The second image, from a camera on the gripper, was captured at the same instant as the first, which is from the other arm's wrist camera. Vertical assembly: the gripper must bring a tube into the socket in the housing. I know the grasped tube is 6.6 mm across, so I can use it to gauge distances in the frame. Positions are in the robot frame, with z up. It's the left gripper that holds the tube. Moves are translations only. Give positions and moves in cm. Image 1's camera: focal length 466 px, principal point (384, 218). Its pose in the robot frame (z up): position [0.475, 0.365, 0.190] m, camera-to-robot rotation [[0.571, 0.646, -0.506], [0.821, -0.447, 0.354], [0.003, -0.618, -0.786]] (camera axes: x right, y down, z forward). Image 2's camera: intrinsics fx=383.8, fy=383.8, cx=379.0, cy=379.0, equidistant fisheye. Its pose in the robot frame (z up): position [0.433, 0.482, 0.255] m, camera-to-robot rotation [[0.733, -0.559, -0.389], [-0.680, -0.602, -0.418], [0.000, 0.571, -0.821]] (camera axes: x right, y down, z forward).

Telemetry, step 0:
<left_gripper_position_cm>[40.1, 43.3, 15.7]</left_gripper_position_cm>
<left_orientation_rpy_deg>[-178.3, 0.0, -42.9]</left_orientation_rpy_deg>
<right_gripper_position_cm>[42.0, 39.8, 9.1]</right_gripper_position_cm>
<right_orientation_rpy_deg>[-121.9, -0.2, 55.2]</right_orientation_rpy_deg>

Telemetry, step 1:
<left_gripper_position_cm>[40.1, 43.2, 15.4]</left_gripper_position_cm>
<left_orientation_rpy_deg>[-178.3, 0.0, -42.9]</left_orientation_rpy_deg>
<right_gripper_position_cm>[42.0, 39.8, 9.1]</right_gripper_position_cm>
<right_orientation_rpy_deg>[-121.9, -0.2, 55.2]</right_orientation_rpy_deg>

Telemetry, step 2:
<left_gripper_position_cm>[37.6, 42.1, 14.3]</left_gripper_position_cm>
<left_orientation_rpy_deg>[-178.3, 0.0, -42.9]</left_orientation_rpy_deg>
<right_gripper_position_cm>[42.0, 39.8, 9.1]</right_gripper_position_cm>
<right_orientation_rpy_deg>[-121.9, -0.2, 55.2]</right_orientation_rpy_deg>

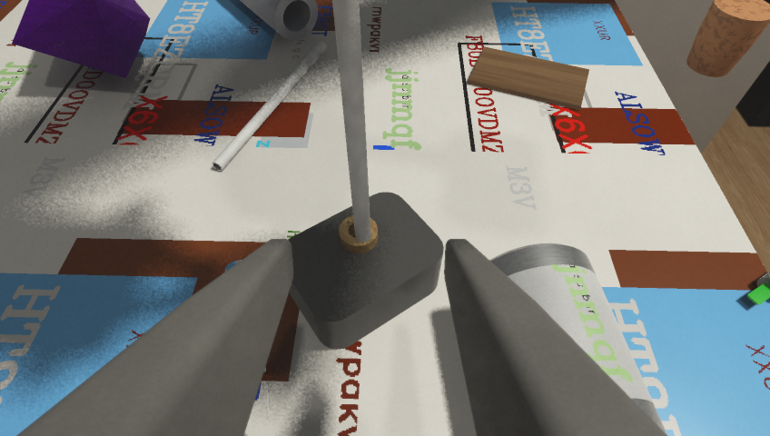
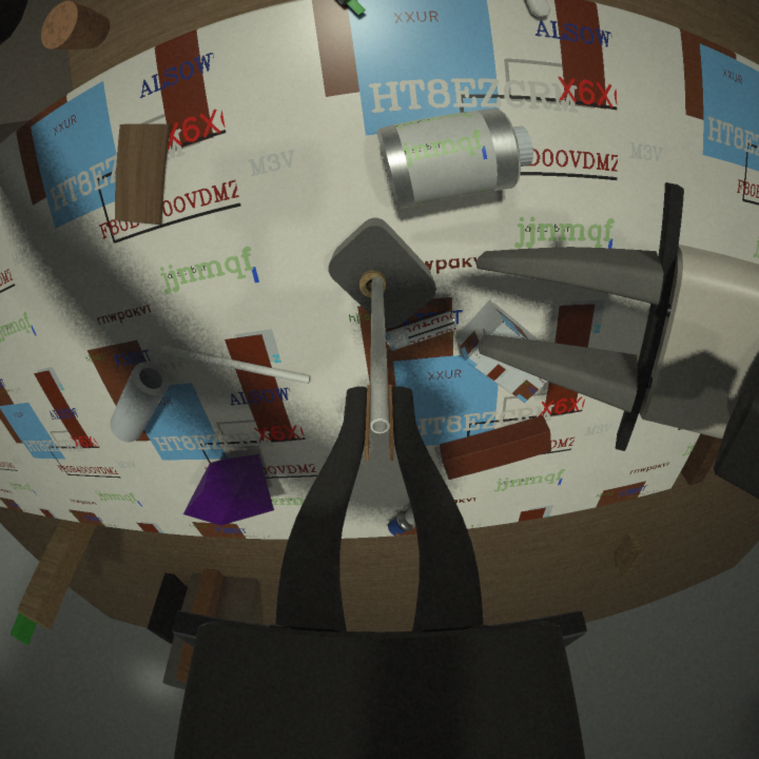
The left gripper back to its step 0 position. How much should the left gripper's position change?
[2.5, 1.2, 1.4]
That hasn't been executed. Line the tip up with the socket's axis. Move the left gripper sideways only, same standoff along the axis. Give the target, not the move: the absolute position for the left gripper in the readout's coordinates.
[37.2, 42.1, 14.3]
